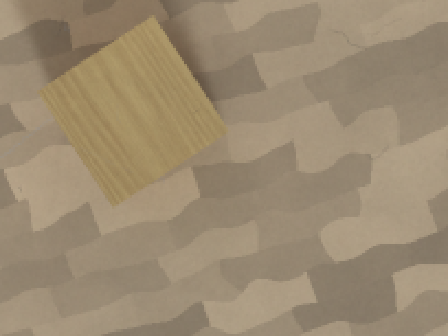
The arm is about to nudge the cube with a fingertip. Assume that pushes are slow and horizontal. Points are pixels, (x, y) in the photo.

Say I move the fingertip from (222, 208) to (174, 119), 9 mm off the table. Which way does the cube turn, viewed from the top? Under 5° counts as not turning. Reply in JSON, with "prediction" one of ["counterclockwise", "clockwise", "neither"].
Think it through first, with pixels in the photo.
In the photo, it goes mostly up.
The center of mass is at (136, 110).
The push's line passes right of the center of mass.
Pushing up, right of the center of mass, turns it counterclockwise.
Answer: {"prediction": "counterclockwise"}
